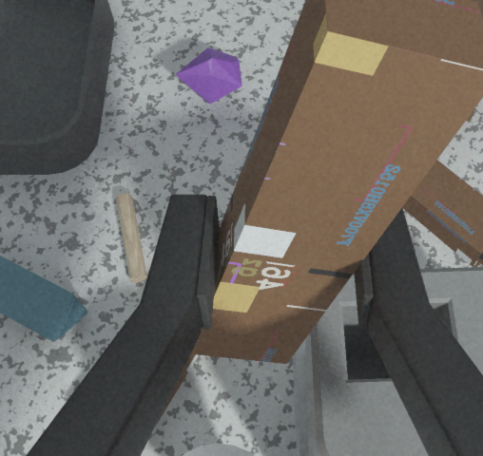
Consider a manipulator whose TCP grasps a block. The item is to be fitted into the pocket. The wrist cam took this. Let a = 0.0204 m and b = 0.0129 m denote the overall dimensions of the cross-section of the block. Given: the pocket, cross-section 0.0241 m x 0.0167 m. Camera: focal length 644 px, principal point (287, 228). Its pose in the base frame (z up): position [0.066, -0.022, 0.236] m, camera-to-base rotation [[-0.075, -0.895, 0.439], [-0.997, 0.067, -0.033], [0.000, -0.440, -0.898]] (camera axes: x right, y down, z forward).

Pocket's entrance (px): (399, 339)
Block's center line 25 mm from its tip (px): (272, 269)
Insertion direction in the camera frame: [0.00, 0.44, 0.90]
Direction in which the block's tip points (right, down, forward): [-0.29, 0.56, 0.77]
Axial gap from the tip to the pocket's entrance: 7.7 mm
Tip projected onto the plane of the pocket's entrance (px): (241, 340)
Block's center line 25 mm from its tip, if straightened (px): (230, 288)
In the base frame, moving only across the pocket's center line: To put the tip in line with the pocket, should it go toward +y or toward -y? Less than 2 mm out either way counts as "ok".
-y
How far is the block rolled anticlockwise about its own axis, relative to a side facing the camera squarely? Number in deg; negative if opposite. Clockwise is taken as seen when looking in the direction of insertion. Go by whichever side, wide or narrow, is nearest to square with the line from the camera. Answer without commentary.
+24
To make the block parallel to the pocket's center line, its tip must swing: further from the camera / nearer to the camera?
Further
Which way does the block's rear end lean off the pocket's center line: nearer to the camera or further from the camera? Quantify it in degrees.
13° further
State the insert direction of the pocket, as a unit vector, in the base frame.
[0.00, 0.00, -1.00]
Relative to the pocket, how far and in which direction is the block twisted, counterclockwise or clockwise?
It's twisted 2° clockwise.
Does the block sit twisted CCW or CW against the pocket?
It sits twisted 2° CW.
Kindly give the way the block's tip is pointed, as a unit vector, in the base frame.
[-0.14, 0.30, -0.94]
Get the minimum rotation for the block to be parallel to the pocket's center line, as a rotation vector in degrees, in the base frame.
[-18, -8, 0]
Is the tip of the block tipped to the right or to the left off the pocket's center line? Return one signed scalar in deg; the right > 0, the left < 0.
-15
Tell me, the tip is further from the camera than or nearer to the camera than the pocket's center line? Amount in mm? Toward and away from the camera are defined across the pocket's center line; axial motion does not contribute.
6.7 mm nearer
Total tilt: 20°
